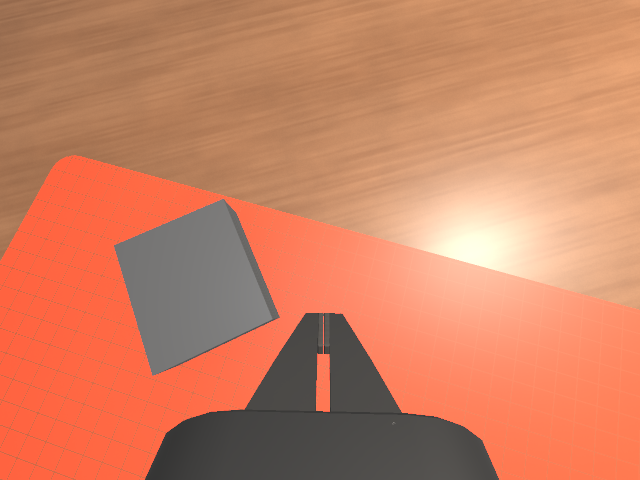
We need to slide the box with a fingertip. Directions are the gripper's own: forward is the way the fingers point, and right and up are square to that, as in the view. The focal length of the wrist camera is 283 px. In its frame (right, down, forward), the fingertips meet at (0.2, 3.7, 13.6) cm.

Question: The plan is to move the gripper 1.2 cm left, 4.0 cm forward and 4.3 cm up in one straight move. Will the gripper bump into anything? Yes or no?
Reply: No

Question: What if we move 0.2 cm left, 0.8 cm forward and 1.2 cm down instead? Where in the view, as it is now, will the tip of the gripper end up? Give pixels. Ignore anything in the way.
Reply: (319, 321)

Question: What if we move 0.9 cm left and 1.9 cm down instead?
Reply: (306, 344)
